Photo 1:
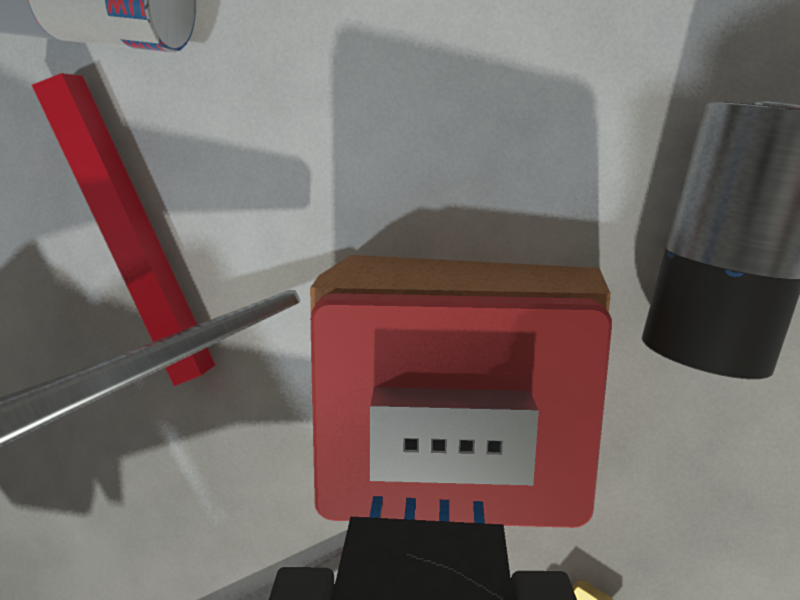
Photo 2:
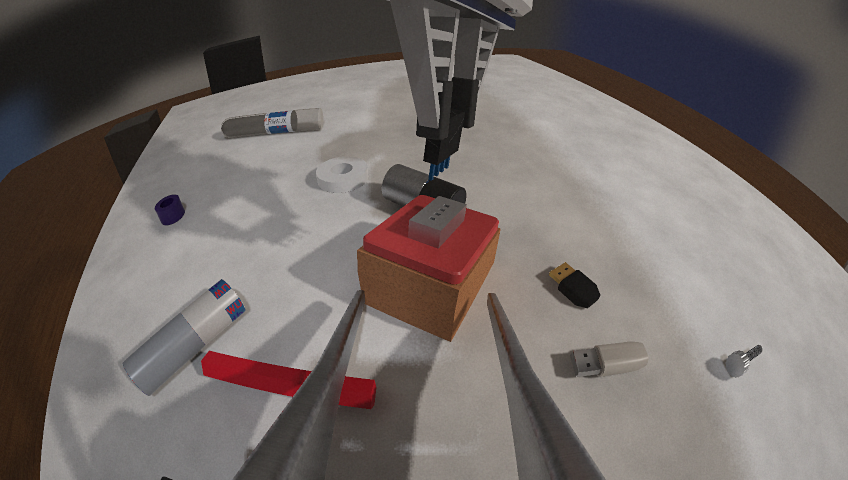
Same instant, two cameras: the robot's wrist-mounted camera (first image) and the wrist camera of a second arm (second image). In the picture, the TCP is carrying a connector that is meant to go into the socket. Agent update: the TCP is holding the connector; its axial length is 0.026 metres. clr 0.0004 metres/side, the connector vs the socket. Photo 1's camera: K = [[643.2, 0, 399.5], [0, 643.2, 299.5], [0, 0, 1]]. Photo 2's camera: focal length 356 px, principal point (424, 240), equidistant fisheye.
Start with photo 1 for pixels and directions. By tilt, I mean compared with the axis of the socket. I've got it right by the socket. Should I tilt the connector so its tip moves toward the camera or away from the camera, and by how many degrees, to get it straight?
Tip away from the camera, 3.0°
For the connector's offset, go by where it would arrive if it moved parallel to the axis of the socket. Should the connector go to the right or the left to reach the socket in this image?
The right
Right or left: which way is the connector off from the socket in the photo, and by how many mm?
Left, 4.7 mm
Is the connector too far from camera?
No
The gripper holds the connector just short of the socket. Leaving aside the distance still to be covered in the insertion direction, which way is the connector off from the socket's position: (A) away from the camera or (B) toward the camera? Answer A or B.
B
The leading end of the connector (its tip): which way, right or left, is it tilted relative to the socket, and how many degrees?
Right, 2.4°
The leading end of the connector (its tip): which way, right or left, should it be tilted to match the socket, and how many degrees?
Left, 2.4°
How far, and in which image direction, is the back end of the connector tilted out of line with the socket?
2.4° to the left
